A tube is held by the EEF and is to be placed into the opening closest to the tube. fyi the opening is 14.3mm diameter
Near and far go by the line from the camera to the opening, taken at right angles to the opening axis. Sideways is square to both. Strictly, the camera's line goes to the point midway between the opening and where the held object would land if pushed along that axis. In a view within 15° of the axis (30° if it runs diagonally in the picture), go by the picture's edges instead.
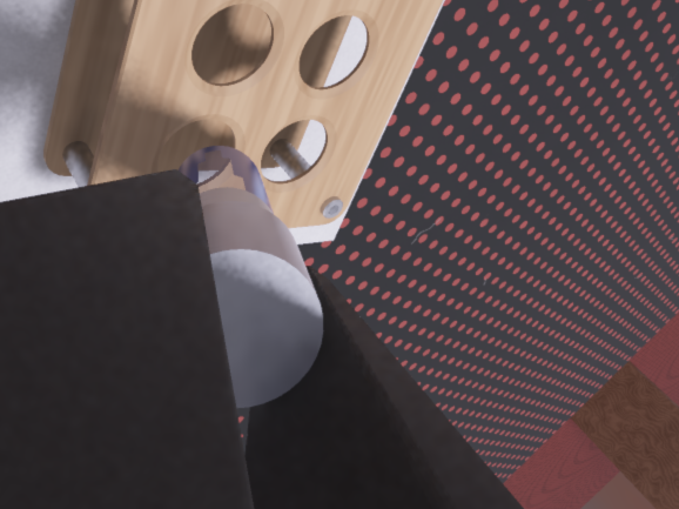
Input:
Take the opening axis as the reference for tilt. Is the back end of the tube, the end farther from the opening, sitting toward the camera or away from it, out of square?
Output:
Toward the camera
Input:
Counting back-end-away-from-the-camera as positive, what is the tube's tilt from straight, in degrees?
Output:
-33 degrees
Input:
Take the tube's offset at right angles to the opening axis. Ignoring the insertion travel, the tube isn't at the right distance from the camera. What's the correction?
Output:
Move it farther from the camera.
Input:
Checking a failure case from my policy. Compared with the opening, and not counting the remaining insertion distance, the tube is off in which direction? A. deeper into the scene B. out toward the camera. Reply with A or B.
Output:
B
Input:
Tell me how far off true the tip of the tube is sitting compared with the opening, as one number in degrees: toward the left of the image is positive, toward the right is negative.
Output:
-8°
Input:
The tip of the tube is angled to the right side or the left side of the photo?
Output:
It is angled to the right side.
